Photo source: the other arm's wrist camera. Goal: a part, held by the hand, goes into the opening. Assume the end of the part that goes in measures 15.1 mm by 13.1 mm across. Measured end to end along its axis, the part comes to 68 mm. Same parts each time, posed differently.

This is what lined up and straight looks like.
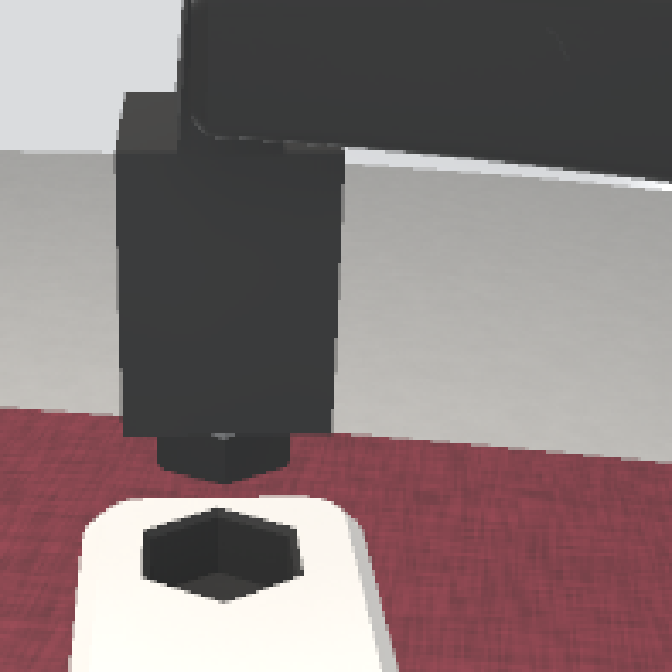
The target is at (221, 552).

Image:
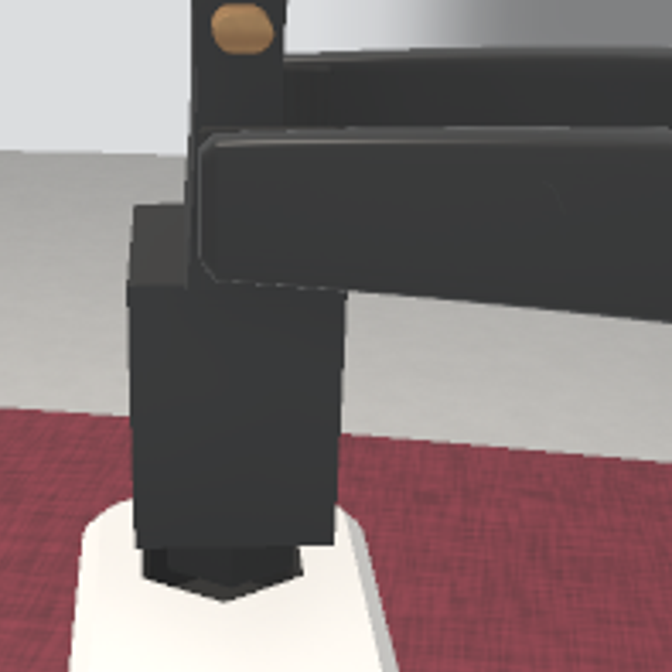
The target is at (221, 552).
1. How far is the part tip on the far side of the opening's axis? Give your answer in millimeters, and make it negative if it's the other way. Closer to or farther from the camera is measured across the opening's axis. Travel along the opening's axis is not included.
0.0

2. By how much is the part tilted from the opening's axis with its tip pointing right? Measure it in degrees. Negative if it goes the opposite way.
0

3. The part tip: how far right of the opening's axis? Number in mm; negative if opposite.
0.8

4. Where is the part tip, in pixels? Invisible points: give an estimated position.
(228, 551)

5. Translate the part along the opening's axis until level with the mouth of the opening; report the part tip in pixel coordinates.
(228, 552)

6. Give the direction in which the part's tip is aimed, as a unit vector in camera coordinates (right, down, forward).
[-0.01, 0.87, 0.50]

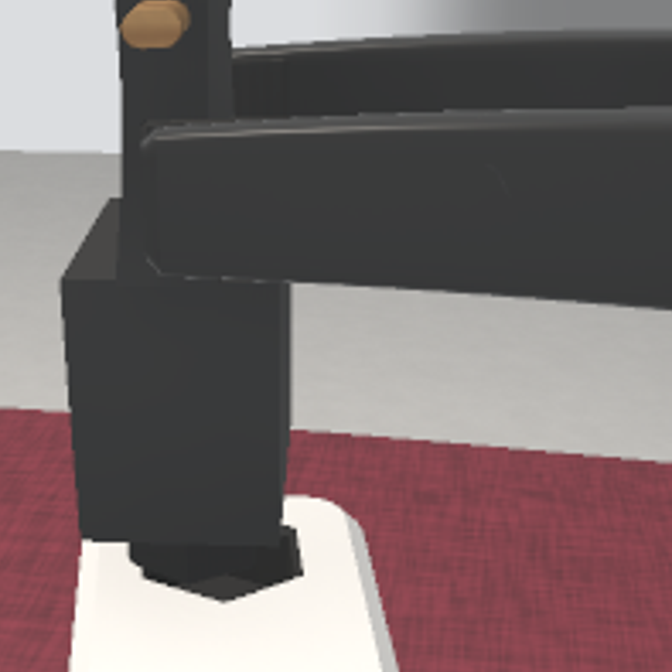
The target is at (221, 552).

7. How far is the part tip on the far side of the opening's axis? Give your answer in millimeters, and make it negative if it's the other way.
-0.3

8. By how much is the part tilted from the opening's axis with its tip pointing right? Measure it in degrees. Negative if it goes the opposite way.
1

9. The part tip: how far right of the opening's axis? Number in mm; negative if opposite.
-2.7

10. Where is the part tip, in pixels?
(195, 547)

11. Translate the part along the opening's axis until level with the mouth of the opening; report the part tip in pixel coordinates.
(195, 553)

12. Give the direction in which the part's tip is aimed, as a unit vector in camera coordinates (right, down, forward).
[0.01, 0.86, 0.50]

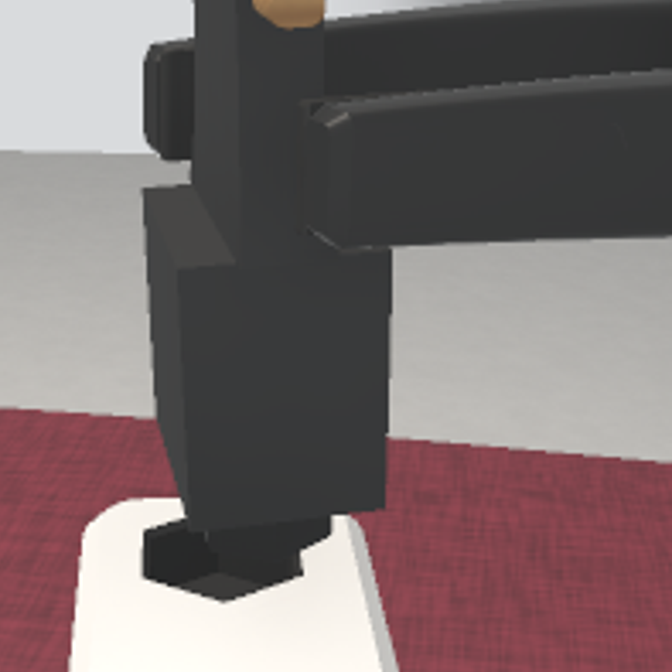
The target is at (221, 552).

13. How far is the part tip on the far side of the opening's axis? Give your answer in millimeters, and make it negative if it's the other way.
1.4

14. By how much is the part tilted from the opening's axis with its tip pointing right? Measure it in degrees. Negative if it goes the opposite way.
2

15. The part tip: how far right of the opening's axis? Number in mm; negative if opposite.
4.5

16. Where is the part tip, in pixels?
(263, 527)

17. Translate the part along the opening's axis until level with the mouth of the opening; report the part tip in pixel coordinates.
(263, 546)

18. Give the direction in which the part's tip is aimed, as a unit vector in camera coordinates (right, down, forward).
[0.03, 0.86, 0.52]

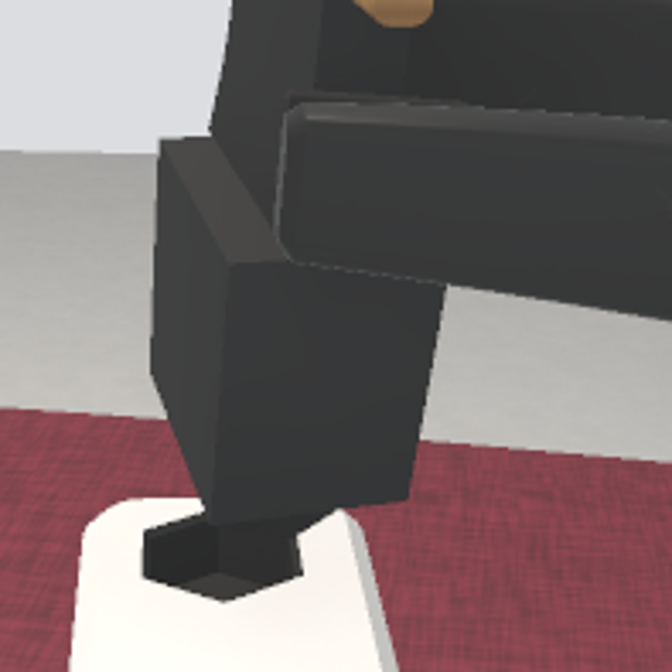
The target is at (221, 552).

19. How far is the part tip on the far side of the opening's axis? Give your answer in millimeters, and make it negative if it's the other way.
-2.2

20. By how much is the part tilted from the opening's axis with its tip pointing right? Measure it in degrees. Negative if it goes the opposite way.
-3

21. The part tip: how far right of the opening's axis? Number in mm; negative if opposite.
4.5

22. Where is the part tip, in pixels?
(265, 498)

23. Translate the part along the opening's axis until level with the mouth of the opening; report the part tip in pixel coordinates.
(263, 563)

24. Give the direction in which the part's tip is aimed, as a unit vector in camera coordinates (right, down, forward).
[-0.07, 0.77, 0.63]

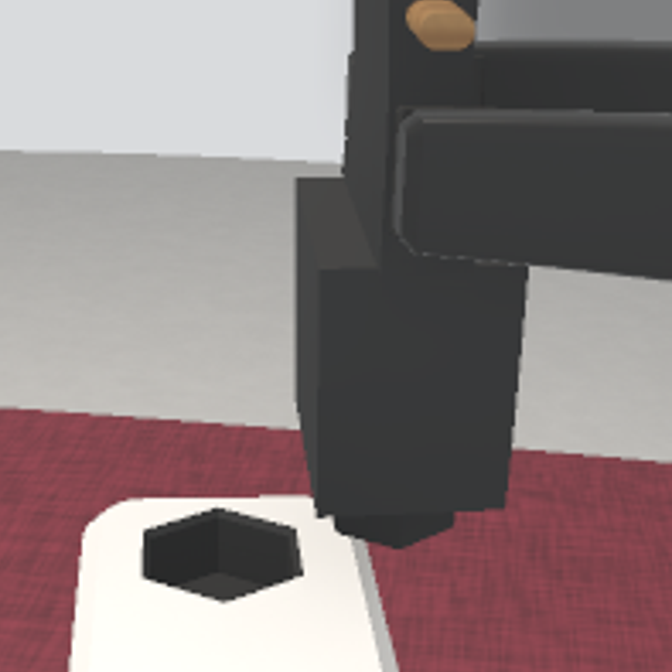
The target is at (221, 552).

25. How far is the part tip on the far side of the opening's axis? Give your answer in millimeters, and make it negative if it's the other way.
7.0

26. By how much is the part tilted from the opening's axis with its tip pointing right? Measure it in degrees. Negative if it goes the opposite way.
2

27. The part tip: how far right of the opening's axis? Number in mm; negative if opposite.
18.0

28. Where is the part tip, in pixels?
(389, 512)

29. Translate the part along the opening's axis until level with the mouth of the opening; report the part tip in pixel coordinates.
(388, 526)

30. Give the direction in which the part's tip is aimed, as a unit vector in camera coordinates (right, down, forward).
[0.02, 0.83, 0.55]

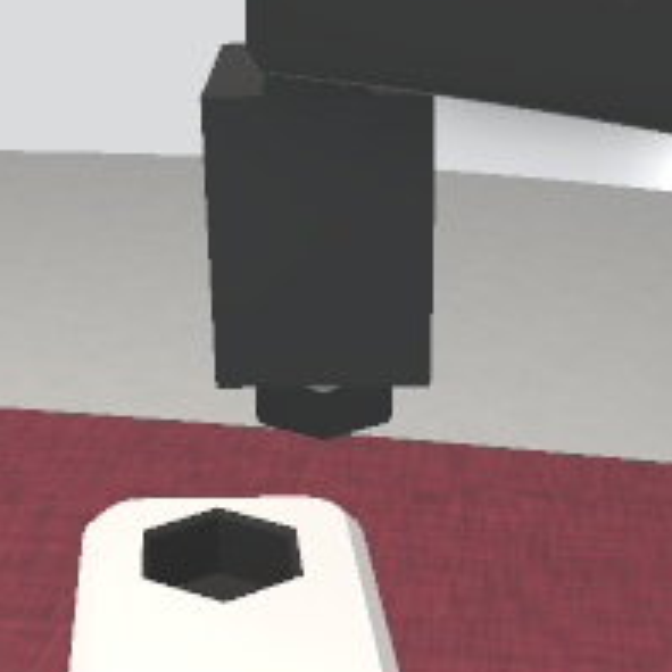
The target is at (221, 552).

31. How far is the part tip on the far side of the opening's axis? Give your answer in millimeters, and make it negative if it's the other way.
0.0

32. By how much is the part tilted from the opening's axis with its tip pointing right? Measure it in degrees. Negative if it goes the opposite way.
3

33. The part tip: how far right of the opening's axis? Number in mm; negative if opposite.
10.2

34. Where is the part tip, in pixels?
(324, 406)

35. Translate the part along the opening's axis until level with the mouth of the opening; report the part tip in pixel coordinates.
(317, 555)

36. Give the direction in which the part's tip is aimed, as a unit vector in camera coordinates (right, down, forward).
[0.04, 0.86, 0.51]

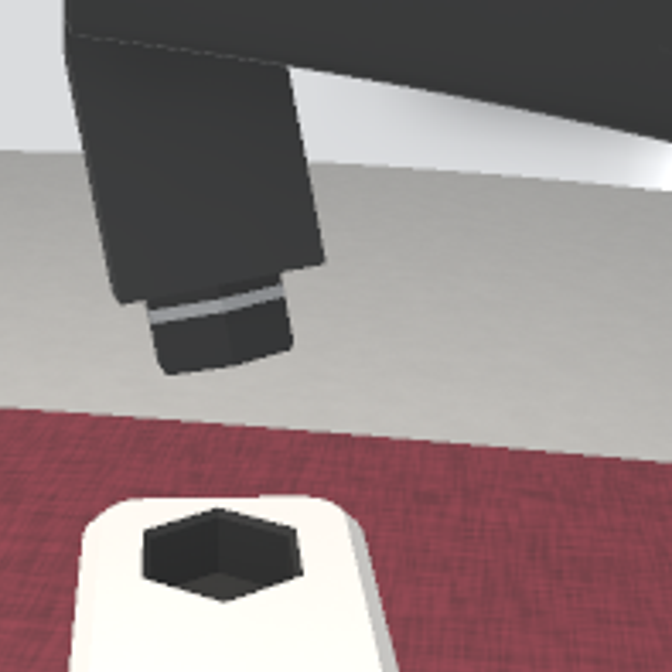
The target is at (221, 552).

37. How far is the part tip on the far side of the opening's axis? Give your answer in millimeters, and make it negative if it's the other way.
2.2

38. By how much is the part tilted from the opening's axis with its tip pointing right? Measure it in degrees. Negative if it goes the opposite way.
12

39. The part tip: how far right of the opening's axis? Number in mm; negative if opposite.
0.3

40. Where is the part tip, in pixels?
(225, 359)

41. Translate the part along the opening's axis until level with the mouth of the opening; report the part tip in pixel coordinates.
(223, 541)

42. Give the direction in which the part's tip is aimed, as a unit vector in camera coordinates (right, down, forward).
[0.19, 0.95, 0.24]
